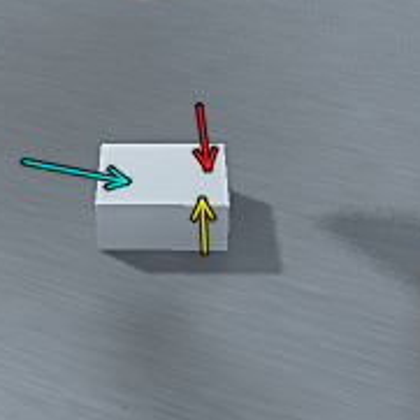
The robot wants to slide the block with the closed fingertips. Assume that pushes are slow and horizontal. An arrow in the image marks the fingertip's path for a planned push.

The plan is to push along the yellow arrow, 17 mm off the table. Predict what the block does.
It slides, and turns counterclockwise by about 25° (seen from above).
